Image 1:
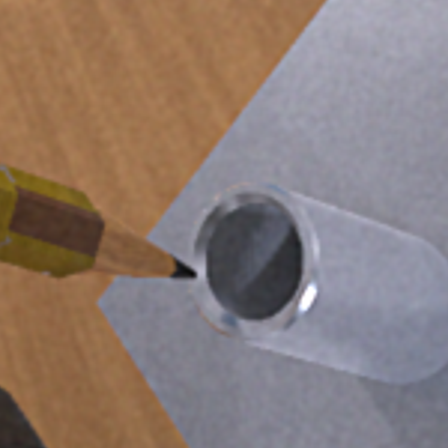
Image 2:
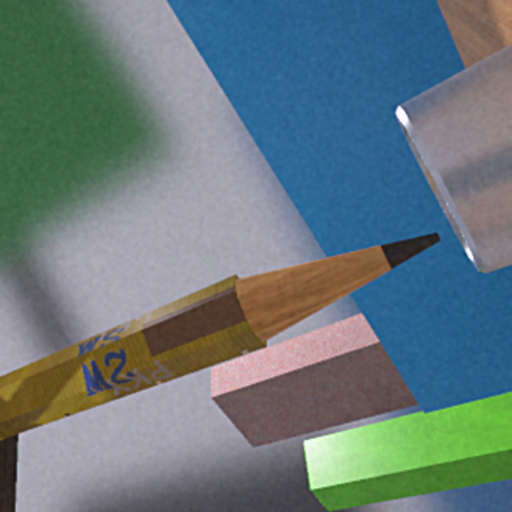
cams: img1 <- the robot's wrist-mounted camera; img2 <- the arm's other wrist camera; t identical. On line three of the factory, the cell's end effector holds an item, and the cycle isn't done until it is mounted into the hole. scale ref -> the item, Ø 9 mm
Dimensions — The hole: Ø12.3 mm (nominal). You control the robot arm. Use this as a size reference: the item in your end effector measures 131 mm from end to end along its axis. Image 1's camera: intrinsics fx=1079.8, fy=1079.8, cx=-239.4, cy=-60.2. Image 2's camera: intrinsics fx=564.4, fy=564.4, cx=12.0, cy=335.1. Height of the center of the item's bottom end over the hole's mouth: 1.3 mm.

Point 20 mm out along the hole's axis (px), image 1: [103, 213]
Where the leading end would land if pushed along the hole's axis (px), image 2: [454, 230]
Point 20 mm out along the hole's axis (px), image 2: [226, 285]
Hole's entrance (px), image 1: [246, 259]

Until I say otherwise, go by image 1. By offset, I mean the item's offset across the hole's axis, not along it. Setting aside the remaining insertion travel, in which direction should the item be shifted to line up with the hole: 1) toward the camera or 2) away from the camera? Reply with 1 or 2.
1
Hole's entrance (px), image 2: [436, 191]
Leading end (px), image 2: [438, 236]

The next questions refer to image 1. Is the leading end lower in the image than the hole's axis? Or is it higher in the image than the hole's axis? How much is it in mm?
Lower, 3.2 mm

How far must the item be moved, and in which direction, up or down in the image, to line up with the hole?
3.2 mm up
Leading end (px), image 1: [193, 274]

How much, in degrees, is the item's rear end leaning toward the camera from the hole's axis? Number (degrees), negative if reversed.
3
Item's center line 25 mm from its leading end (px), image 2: [197, 331]
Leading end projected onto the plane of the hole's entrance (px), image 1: [202, 277]

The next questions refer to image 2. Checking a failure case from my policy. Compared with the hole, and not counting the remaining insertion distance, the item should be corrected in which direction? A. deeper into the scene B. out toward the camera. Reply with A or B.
B

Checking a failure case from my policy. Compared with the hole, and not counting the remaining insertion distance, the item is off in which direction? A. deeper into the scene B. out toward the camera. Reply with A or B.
A

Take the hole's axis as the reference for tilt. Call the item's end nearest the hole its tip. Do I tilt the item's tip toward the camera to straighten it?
Yes.
